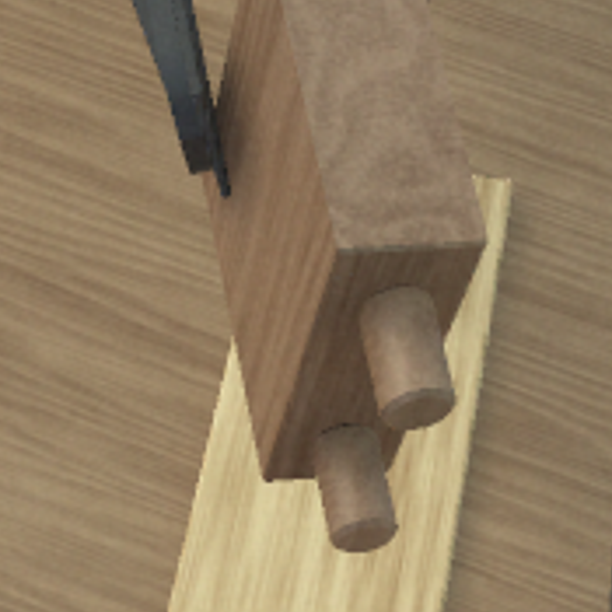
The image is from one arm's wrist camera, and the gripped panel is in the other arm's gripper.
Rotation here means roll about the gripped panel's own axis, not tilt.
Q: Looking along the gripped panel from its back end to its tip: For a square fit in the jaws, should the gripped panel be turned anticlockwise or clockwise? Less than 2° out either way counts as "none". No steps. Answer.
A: clockwise
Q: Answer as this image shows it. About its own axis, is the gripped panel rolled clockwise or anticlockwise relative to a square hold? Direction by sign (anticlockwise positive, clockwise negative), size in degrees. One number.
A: -18
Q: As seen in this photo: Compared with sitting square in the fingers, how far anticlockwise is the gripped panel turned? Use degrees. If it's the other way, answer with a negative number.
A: -18
